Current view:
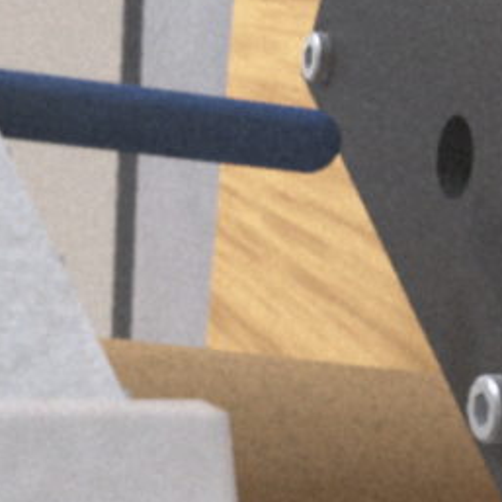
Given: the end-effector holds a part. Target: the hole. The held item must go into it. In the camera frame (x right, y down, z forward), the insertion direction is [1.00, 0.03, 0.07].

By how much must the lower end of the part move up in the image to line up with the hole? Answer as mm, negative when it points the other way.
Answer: -0.7
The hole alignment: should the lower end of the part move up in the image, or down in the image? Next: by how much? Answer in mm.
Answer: down, 0.7 mm
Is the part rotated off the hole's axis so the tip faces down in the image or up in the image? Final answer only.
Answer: down
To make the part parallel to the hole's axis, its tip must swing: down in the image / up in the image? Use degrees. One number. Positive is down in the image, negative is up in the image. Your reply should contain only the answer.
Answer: -5
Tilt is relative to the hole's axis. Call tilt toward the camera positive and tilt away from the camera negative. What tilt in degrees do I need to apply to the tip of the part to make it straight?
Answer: +8°
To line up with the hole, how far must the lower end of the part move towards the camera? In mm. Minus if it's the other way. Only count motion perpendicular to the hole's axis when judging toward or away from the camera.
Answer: 0.4
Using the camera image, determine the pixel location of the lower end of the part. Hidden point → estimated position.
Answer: (336, 144)
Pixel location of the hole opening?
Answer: (454, 157)
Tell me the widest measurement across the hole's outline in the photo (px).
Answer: 86 px
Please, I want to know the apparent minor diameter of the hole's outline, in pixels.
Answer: 37 px
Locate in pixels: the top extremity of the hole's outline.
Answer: (457, 114)
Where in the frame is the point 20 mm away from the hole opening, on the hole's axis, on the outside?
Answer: (202, 149)
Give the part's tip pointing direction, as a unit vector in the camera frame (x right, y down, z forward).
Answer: [0.97, 0.10, 0.22]
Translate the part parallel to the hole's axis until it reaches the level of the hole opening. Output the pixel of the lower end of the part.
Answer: (452, 148)
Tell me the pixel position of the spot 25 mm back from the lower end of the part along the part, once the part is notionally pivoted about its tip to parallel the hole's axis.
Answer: (17, 134)
